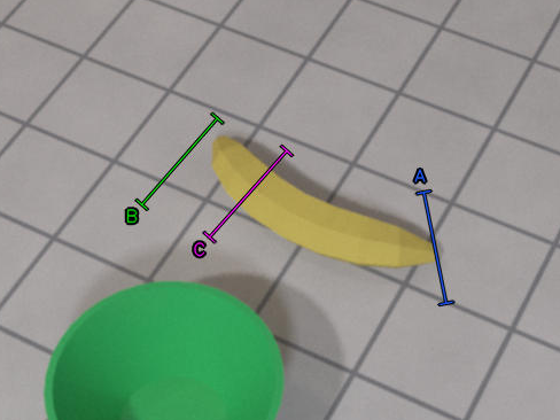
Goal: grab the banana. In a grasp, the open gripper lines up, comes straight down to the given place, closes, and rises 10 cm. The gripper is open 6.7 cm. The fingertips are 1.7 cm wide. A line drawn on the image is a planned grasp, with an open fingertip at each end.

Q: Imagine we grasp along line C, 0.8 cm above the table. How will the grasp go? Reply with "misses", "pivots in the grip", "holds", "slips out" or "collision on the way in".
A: holds
